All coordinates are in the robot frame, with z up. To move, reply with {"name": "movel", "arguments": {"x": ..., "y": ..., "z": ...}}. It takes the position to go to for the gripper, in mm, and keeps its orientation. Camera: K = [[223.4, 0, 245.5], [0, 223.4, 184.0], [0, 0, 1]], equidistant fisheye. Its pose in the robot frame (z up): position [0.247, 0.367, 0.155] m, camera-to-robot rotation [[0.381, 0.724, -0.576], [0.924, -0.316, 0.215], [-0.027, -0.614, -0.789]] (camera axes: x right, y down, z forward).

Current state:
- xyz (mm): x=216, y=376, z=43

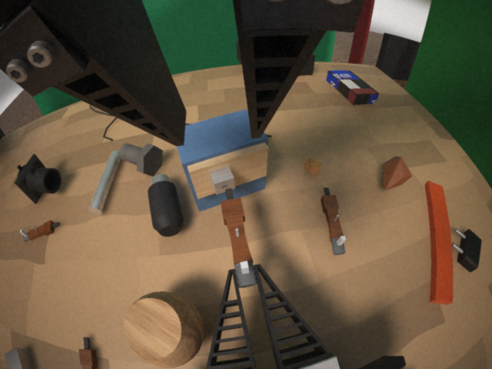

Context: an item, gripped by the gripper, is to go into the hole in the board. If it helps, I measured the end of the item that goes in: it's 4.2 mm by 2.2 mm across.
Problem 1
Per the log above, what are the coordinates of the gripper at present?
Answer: x=216, y=376, z=43

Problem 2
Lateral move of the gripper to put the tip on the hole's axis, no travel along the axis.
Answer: {"name": "movel", "arguments": {"x": 216, "y": 375, "z": 42}}
